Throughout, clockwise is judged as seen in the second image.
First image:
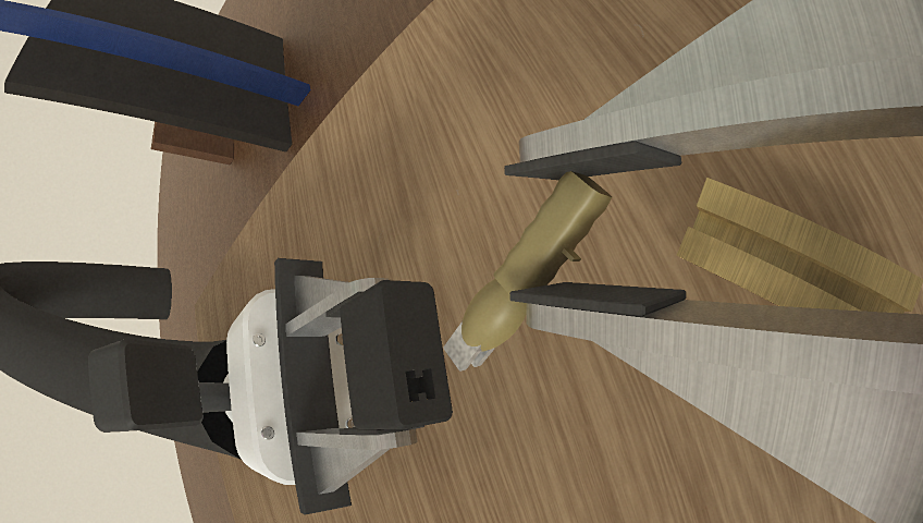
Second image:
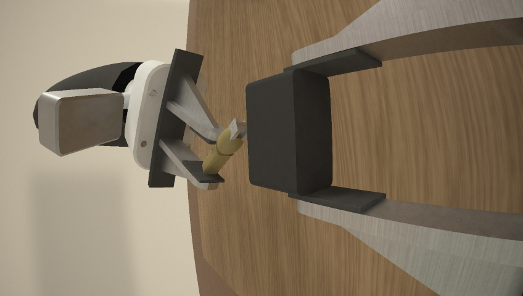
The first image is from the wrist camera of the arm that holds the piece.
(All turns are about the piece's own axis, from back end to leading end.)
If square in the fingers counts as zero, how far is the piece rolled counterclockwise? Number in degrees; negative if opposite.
7
